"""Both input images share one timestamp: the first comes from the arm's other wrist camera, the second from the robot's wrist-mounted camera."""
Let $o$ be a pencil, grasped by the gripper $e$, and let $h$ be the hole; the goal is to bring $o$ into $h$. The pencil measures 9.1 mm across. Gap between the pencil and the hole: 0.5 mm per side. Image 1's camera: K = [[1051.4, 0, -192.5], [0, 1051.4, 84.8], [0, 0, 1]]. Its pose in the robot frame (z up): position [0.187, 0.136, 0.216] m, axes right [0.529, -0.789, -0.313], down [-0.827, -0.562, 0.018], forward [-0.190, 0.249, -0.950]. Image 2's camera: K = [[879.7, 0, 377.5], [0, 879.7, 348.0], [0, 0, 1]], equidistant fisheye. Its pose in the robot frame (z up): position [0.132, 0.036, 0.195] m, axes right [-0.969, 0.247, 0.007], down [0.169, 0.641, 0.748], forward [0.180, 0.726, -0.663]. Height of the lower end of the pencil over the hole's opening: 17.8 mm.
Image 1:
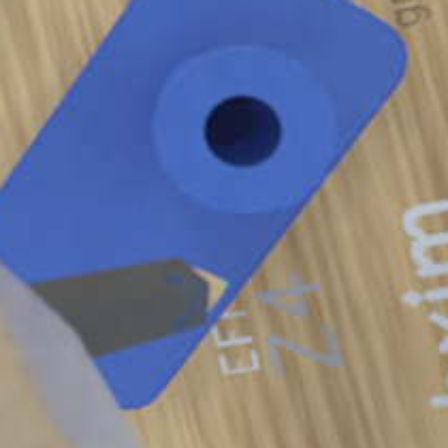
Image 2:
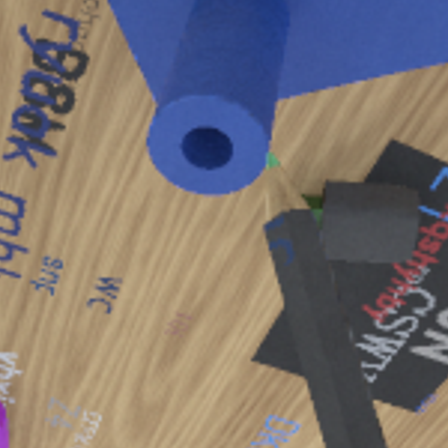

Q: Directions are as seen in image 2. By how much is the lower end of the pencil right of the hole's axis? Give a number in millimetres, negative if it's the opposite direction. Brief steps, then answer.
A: Leading end at (270, 153), hole at (207, 148)
Gap along the axis ≈ 17.8 mm
Pushed straight in, it lands at (278, 96)
Its miss has a component of 59.9 px right
Scale that way ≈ 5.39 px/mm
Offset = 59.9 / 5.39 = 11.1 mm
Answer: 11.1
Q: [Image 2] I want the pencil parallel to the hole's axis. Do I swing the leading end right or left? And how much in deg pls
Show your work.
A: Leading end at (270, 153)
30 mm back along its center line: (316, 313)
If it were straight, that would be at (252, 280)
The difference has a component of 73.2 px right
At about 6.91 px/mm, that's 73.2 / 6.91 = 10.6 mm
Its back end leans asin(10.6 / 30) = 21° that way, so its leading end points left
Answer: right, 21 degrees
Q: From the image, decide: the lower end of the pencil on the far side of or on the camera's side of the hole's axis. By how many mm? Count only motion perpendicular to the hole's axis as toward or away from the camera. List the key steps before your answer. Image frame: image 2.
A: Leading end at (270, 153), hole at (207, 148)
Gap along the axis ≈ 17.8 mm
Pushed straight in, it lands at (278, 96)
Its miss has a component of 64.1 px towards the camera
Scale that way ≈ 4.43 px/mm
Offset = 64.1 / 4.43 = 14.5 mm
Answer: camera's side, 14.5 mm
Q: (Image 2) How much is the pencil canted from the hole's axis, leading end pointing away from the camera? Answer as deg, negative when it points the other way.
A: -15
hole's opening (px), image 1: (242, 131)
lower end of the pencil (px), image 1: (223, 284)
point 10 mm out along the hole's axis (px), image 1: (248, 136)
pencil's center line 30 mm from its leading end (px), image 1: (107, 312)
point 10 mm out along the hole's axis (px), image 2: (199, 180)
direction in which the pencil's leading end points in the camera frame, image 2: [-0.29, -0.89, 0.36]
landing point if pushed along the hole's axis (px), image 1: (215, 259)
